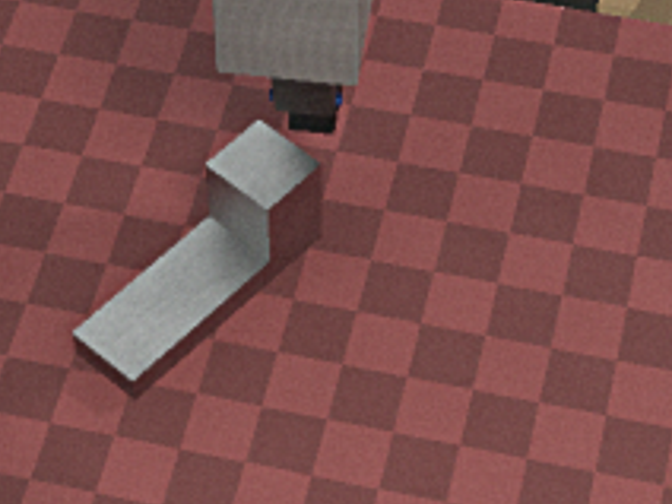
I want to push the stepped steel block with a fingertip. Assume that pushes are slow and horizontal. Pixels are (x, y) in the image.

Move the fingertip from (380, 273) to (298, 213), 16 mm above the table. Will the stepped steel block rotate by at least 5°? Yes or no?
Yes
